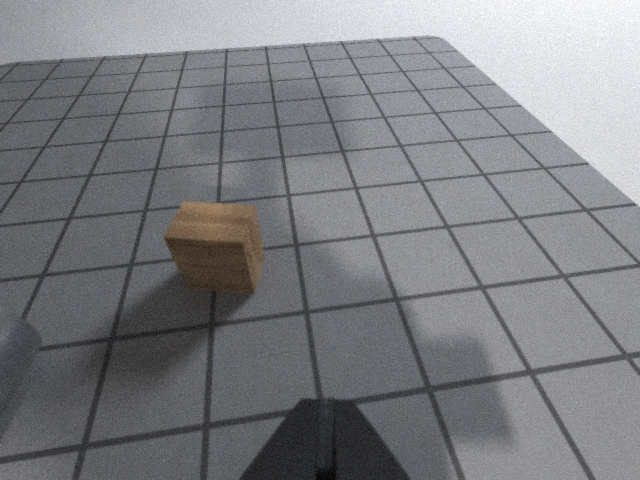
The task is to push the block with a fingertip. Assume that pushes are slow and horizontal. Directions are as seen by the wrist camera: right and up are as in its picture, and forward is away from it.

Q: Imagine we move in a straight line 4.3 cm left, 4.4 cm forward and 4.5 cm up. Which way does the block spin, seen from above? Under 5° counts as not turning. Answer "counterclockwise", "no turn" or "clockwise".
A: counterclockwise

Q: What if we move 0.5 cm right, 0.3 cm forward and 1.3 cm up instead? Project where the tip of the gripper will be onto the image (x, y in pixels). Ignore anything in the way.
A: (342, 368)

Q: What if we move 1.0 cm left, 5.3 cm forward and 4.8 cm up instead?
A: (300, 251)
